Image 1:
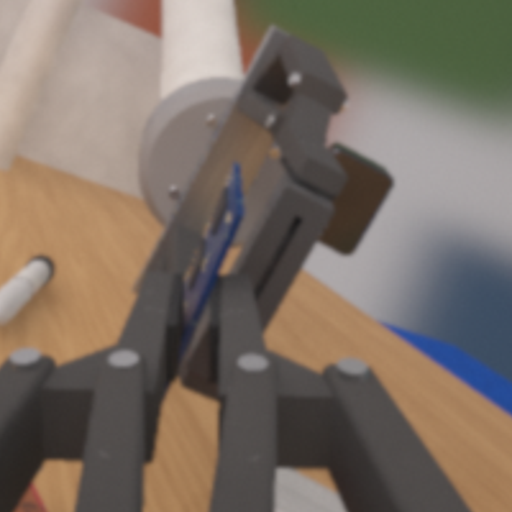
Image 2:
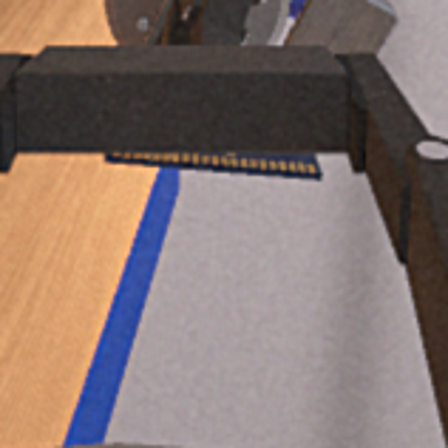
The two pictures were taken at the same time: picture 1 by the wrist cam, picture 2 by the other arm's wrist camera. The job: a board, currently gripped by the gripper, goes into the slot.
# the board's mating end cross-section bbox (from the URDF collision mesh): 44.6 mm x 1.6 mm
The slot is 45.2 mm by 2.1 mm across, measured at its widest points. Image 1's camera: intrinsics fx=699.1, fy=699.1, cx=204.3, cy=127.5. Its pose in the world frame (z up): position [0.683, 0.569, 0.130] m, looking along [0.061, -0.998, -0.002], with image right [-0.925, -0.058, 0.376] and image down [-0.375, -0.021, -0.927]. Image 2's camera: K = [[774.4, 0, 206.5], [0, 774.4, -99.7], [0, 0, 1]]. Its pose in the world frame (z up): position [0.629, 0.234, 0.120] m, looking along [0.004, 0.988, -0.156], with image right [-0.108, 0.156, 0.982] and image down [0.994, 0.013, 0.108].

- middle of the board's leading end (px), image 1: (204, 240)
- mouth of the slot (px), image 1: (257, 291)
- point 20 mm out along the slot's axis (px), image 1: (253, 322)
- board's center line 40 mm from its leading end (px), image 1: (198, 312)
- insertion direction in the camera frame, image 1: [0.12, -0.12, 0.99]
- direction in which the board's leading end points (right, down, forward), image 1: [0.03, -0.20, 0.98]
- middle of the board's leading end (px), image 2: (213, 168)
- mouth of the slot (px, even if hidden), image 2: (185, 80)
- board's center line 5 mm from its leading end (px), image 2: (212, 157)
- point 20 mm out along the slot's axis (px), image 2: (187, 59)
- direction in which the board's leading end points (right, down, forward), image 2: [0.03, 0.12, -0.99]
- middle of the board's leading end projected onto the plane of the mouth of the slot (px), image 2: (213, 172)
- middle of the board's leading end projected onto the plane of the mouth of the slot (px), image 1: (204, 239)

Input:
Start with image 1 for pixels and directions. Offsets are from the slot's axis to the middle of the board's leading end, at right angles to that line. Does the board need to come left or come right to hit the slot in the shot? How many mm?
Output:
Right, 16 mm

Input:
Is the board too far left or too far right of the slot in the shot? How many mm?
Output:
Left, 16 mm

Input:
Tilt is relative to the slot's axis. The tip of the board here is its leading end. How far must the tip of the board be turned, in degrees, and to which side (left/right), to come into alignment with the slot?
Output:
5.9 degrees, right

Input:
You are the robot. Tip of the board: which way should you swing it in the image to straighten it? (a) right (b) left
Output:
a

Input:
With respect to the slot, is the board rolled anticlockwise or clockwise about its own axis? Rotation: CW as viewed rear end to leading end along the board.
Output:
anticlockwise

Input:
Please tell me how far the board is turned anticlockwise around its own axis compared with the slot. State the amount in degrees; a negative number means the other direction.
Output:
5.6

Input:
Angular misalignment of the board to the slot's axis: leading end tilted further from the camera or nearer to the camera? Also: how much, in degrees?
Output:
nearer, 3.1 degrees

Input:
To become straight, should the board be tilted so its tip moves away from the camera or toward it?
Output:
It should be tilted so its tip moves away from the camera.

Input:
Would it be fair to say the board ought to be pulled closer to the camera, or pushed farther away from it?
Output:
pushed

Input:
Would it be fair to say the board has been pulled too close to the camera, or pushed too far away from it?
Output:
pulled

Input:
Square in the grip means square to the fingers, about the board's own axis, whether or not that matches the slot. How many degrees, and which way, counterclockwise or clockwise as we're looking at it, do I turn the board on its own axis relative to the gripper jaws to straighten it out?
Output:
20.8 degrees counterclockwise

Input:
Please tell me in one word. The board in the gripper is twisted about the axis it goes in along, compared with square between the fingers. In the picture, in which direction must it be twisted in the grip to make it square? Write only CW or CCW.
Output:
CCW
